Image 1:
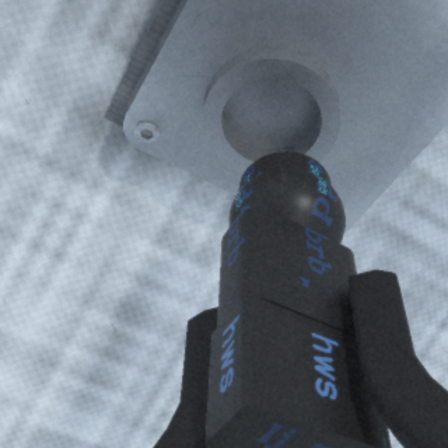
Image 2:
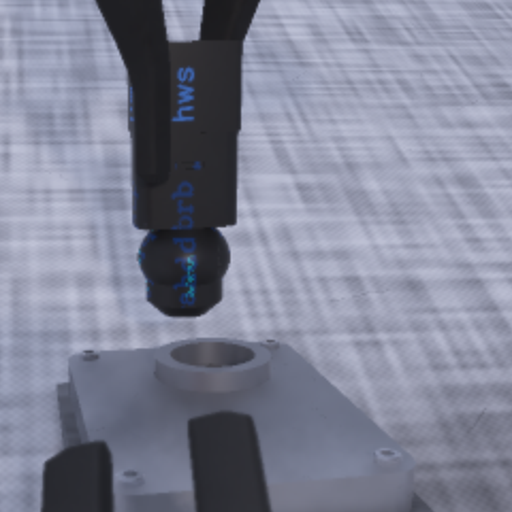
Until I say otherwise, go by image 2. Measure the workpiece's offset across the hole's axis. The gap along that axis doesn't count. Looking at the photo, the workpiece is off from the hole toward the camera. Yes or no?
No
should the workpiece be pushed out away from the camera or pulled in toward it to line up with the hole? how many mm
pulled in toward the camera, 3.4 mm
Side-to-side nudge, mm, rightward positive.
7.0 mm
